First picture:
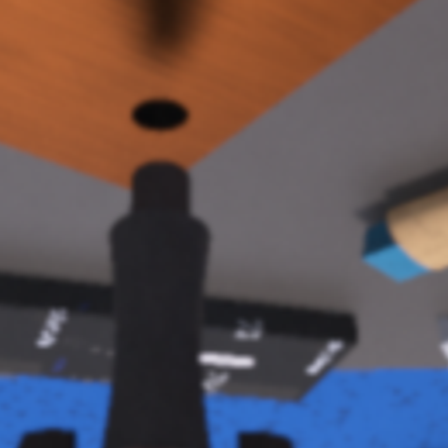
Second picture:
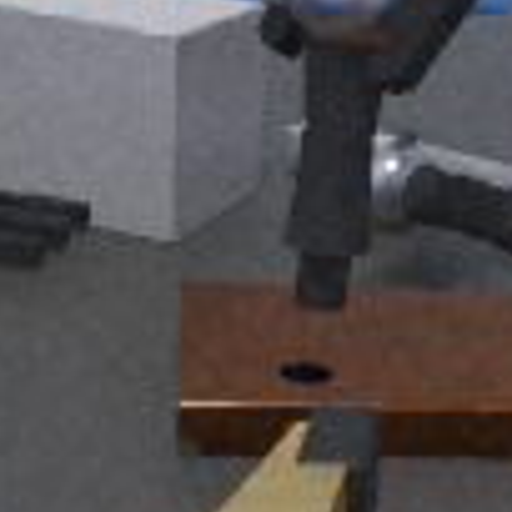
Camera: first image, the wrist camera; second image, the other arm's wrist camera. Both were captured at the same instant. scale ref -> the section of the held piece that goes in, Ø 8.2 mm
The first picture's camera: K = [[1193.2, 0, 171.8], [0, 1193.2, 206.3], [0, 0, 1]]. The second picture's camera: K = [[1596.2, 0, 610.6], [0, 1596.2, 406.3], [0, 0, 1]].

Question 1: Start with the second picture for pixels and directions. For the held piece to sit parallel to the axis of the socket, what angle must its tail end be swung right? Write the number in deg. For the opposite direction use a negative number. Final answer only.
-3
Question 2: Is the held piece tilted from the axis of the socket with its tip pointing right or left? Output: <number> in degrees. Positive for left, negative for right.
3
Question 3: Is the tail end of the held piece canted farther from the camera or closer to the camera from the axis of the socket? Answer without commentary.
farther
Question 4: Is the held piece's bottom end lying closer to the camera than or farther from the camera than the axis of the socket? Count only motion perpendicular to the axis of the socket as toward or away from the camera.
farther
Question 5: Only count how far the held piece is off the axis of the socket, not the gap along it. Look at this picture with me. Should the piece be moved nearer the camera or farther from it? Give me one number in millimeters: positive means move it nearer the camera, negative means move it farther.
+1 mm
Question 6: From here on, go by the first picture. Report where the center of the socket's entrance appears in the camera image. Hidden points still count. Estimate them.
[159, 115]
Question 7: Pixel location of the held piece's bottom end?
[160, 177]
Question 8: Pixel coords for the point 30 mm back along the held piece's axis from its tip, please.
[157, 374]
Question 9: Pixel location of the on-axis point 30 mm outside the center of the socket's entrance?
[159, 304]
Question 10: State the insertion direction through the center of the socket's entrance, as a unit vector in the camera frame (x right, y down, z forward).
[-0.01, -0.86, 0.51]
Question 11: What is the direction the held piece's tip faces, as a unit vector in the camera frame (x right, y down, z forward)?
[0.01, -0.82, 0.57]
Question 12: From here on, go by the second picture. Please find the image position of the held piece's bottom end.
[320, 303]
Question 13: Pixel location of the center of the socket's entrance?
[306, 372]
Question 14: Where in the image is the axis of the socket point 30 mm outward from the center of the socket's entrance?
[316, 193]
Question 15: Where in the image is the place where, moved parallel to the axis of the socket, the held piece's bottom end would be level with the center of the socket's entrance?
[316, 370]
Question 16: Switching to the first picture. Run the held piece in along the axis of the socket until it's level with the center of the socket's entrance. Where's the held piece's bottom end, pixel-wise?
[160, 107]
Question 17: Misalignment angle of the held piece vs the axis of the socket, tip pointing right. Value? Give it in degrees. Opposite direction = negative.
1
